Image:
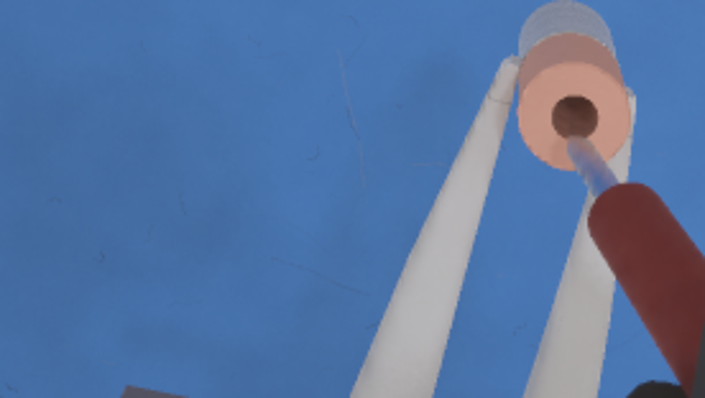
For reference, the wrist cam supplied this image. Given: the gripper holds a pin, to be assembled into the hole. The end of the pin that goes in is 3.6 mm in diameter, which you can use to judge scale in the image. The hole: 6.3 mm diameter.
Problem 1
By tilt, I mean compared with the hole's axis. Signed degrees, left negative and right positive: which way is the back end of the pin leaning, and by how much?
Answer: +11°

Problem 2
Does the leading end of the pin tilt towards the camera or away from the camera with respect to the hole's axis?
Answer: towards

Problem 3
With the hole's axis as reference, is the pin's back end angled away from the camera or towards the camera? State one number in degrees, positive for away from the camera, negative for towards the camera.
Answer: 6

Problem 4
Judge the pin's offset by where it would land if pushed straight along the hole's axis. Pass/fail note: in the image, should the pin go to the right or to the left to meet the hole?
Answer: To the right

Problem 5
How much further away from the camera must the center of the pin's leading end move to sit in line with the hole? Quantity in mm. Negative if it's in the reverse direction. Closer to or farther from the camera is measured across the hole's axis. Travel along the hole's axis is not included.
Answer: -1

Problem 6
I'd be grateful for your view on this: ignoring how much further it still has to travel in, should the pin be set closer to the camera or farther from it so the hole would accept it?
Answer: closer
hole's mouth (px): [574, 118]
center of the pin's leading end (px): [570, 135]
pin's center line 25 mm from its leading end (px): [621, 212]
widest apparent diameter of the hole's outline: 47 px
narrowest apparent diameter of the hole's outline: 45 px
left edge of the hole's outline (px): [551, 120]
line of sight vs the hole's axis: 15°
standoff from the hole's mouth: 5 mm
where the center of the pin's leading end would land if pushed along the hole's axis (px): [569, 124]
